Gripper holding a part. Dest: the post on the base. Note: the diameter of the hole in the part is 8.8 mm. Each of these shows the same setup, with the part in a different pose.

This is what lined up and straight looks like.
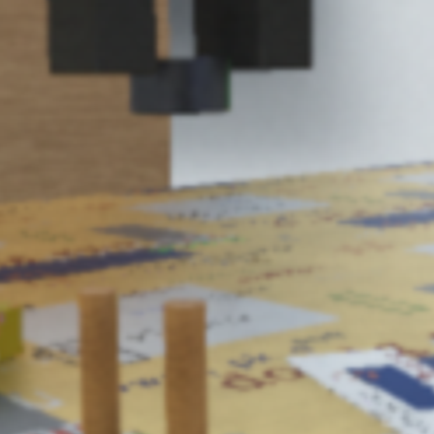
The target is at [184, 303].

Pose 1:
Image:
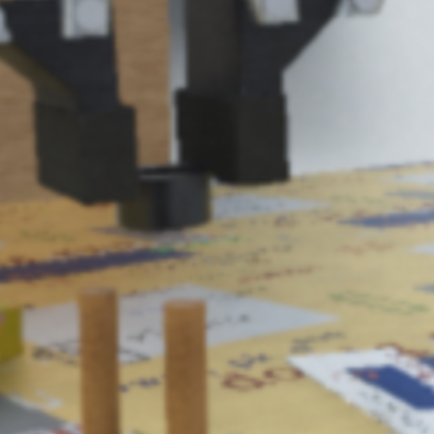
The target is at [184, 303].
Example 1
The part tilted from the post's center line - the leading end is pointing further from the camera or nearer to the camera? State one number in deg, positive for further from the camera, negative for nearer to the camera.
3

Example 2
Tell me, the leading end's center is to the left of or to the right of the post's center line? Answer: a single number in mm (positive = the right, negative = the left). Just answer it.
-2.9

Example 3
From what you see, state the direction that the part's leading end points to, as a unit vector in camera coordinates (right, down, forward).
[0.06, 0.99, 0.14]

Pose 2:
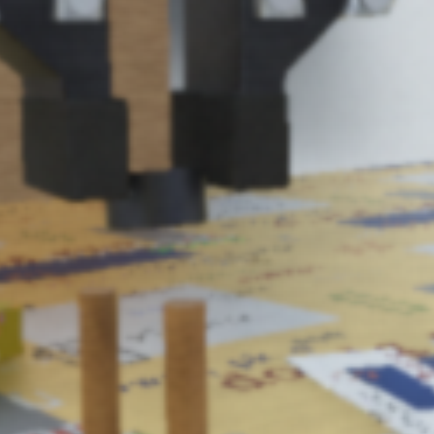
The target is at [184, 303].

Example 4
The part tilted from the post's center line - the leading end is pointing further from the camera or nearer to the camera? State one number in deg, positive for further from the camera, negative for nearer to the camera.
-7

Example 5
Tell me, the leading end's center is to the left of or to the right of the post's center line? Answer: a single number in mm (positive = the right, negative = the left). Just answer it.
-3.9

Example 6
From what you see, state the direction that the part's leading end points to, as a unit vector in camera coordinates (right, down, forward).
[0.07, 1.00, -0.03]

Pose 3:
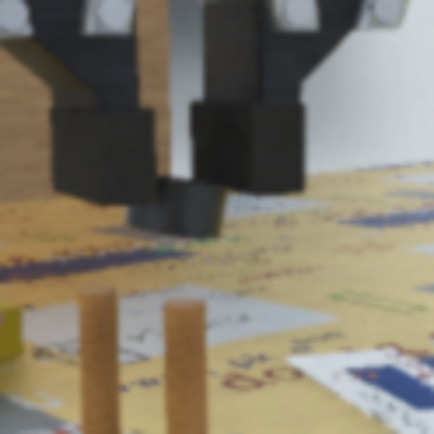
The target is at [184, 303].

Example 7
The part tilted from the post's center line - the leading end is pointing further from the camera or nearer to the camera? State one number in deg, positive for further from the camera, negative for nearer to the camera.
-3

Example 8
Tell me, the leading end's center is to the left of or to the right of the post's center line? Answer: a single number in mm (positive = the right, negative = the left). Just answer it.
-1.6

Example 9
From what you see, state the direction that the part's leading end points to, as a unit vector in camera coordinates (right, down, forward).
[-0.14, 0.99, 0.04]

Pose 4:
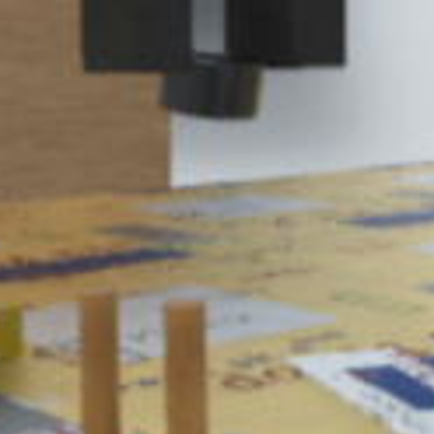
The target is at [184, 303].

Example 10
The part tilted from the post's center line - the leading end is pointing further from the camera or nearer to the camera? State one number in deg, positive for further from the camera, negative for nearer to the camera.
7

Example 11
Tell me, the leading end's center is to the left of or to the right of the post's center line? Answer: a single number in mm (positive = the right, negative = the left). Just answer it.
4.2

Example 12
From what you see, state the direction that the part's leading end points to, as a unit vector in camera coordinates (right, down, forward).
[-0.10, 0.97, 0.22]
